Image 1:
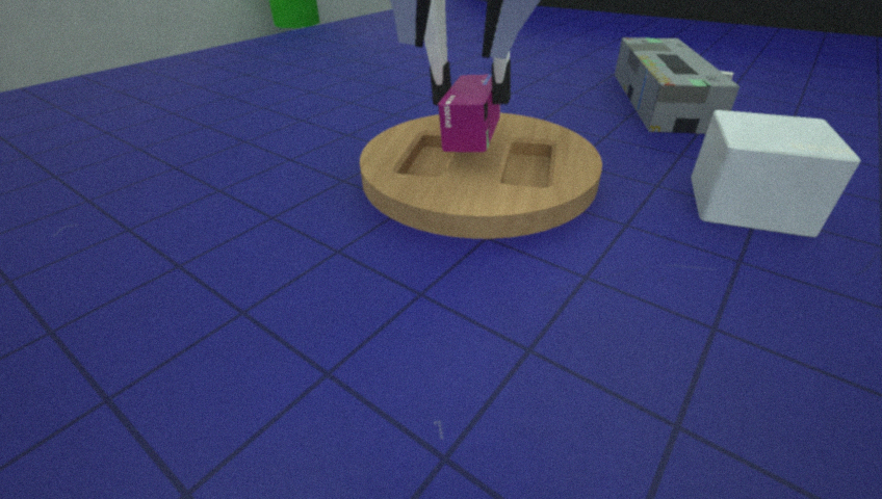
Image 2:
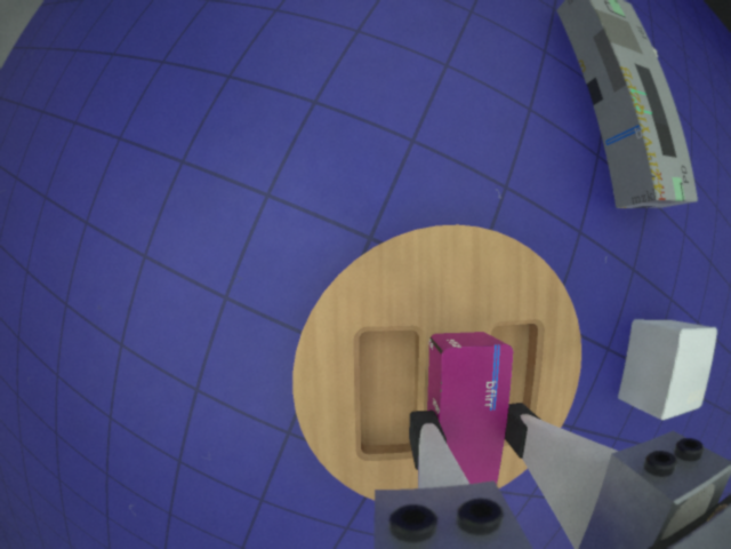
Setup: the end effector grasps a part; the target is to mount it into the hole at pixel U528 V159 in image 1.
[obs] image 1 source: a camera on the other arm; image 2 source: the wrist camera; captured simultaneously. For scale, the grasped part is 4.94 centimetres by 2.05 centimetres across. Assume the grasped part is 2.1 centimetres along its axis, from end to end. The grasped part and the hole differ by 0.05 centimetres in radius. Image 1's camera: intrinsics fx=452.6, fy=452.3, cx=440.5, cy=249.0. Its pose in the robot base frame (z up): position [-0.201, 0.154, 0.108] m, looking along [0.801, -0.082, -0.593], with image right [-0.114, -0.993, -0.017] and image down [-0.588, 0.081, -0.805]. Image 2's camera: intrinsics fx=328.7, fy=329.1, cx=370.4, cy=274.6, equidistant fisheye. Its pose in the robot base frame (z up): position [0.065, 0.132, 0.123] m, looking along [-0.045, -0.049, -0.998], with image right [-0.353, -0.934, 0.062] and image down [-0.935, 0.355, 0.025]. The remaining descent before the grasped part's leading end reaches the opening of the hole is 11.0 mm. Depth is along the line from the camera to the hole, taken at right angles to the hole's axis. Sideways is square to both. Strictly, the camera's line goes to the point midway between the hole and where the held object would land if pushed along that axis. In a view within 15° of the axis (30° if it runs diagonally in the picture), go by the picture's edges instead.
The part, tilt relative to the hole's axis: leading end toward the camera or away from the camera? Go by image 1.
toward
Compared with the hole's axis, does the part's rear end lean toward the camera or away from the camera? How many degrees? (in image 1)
away, 2°
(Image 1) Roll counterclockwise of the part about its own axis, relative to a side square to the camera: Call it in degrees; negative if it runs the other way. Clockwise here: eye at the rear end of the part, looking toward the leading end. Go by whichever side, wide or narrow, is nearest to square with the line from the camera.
-11
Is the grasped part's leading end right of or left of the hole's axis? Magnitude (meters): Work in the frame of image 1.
left, 0.0277 m
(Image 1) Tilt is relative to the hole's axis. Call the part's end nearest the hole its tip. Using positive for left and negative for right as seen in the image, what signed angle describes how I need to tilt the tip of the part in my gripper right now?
4°
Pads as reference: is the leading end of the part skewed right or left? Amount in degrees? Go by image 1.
0°
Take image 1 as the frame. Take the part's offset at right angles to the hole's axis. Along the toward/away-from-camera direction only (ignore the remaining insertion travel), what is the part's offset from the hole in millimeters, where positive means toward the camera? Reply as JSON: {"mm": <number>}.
{"mm": -4.6}
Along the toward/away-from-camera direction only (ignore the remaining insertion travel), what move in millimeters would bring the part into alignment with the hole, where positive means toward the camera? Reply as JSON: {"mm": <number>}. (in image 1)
{"mm": 4.6}
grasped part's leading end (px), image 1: [473, 132]
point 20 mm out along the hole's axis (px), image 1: [532, 120]
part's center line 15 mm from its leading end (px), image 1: [471, 101]
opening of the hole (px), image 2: [513, 387]
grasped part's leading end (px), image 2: [456, 402]
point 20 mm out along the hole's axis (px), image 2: [538, 406]
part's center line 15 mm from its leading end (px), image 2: [467, 420]
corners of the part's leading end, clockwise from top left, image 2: [429, 333], [488, 331], [478, 459], [424, 464]
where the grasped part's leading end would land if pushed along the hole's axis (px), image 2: [447, 391]
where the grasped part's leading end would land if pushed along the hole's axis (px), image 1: [472, 153]
